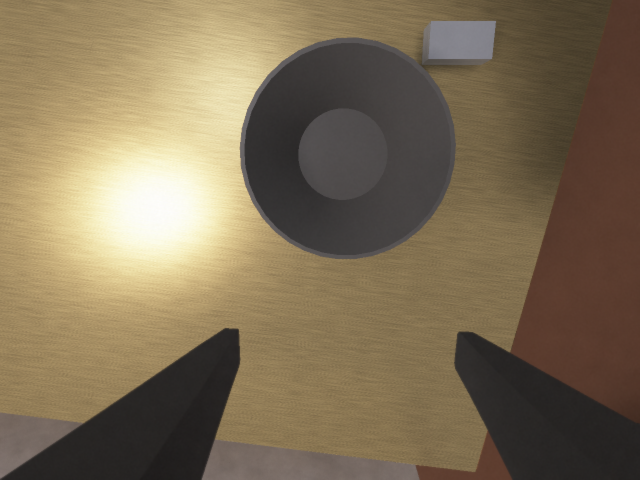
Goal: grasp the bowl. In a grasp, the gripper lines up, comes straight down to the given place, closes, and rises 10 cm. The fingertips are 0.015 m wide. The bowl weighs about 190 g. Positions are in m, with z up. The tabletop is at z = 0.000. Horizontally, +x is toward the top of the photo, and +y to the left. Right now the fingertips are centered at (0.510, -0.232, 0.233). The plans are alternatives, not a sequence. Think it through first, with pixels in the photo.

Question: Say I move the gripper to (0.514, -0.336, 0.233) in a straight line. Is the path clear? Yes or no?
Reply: Path of the gripper's tip: (347, 346) to (638, 336)
Height above the table: 0.233 m to 0.233 m
Nothing is in the way.
Answer: Yes

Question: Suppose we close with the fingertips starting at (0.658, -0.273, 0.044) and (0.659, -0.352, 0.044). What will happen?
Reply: Open fingertips: (388, 47) and (491, 46)
Their height above the table: 0.044 m
Way in: a finger hits the bowl at (389, 46).
Answer: A finger hits the bowl on the way in.
